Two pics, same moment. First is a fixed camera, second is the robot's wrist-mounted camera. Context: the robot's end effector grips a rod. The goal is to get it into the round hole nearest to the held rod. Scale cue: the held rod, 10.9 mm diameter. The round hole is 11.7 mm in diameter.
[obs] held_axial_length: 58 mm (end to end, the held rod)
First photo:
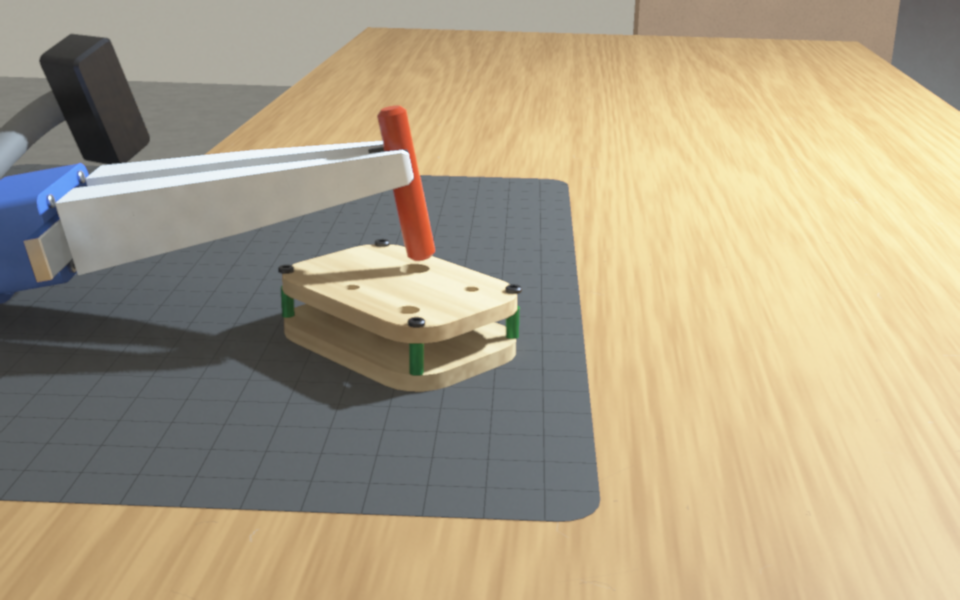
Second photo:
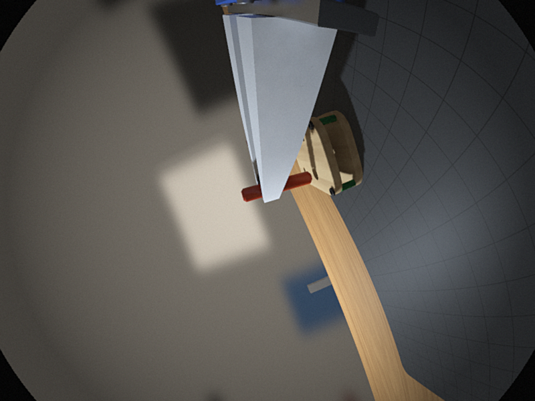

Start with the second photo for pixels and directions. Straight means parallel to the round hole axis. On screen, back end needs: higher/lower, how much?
Lower, 6°

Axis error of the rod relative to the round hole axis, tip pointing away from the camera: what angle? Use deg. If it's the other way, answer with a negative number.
+10

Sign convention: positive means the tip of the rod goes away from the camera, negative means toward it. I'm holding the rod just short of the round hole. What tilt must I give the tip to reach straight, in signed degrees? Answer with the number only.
-10

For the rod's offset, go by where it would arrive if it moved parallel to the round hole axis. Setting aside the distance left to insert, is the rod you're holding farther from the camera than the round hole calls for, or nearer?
Farther

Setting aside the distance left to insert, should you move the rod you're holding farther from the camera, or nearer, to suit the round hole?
Nearer
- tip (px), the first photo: [422, 258]
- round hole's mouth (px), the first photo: [414, 268]
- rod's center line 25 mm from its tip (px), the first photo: [408, 195]
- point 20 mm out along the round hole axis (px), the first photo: [414, 217]
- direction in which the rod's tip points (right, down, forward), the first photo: [0.18, 0.92, 0.35]
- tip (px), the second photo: [310, 176]
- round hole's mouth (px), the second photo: [315, 173]
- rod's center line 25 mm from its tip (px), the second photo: [282, 184]
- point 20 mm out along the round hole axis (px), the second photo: [292, 182]
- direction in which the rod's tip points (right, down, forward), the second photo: [0.95, -0.28, 0.17]
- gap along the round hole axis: 4.3 mm
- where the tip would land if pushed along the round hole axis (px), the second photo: [314, 175]
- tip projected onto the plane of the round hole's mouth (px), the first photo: [422, 268]
